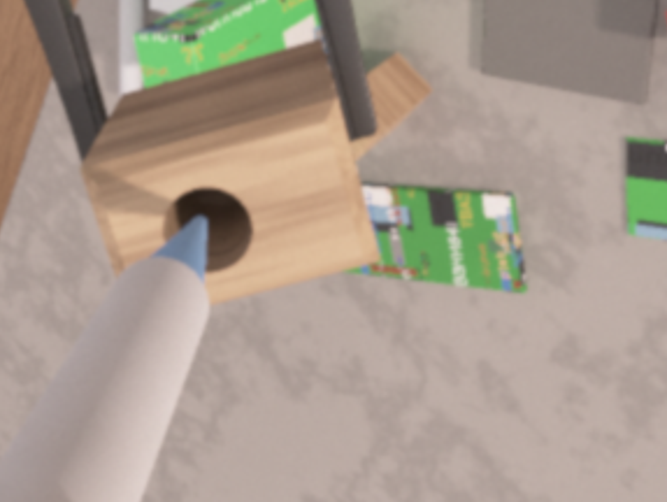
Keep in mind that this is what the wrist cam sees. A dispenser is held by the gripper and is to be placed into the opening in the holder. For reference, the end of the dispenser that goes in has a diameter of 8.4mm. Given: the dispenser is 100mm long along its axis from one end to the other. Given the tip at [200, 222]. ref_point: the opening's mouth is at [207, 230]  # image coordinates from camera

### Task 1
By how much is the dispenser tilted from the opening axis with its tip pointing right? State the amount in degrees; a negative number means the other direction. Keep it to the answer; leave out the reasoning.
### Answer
5

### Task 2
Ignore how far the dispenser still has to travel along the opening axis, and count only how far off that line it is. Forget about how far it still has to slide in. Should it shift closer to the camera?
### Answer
No

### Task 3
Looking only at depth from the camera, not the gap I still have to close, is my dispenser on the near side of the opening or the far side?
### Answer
It's on the near side.

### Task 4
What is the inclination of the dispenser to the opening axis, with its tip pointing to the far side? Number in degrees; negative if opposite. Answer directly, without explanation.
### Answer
2

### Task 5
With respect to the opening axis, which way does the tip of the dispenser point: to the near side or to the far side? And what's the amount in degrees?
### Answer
Far side, 2°

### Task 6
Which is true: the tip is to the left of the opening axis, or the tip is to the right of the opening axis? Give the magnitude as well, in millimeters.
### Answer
Left, 1.0 mm

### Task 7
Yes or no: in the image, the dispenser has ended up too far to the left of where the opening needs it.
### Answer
Yes
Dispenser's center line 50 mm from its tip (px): [120, 383]
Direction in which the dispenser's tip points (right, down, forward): [0.10, -0.22, 0.97]
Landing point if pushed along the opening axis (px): [201, 215]
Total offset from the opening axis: 2.1 mm
